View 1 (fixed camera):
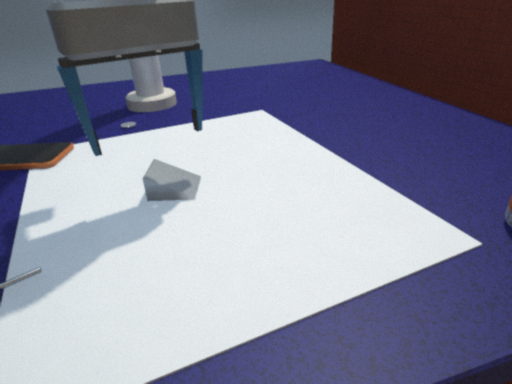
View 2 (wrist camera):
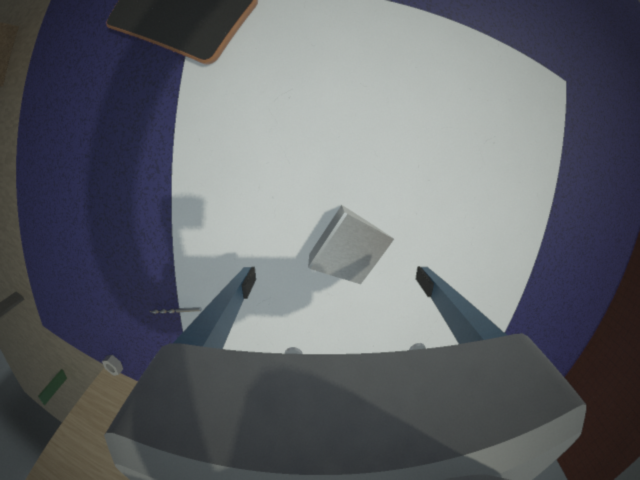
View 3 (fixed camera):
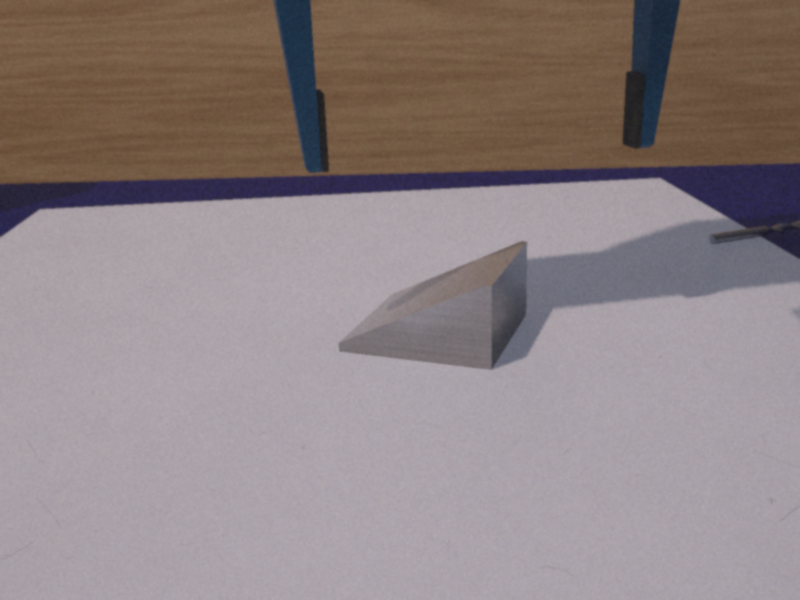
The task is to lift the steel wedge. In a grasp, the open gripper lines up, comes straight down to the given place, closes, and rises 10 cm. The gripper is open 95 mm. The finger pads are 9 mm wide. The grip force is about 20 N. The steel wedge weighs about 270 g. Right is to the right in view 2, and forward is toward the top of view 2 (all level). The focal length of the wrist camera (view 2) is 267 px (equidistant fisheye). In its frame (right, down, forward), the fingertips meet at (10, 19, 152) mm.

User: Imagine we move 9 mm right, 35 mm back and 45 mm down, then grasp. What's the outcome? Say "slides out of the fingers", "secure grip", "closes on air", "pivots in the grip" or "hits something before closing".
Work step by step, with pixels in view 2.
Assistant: Open fingertips: (283, 288) and (402, 286)
Their height above the table: 13 mm
Way in: clear.
Between the pads: nothing. They close 4 mm to the side of it.
Answer: closes on air

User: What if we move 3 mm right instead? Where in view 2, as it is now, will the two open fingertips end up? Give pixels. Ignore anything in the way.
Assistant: (260, 273) and (420, 272)

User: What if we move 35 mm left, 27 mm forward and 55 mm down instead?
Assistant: (226, 209) and (350, 208)

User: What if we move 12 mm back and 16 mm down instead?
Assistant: (262, 278) and (405, 278)

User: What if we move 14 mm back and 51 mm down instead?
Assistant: (271, 261) and (392, 260)
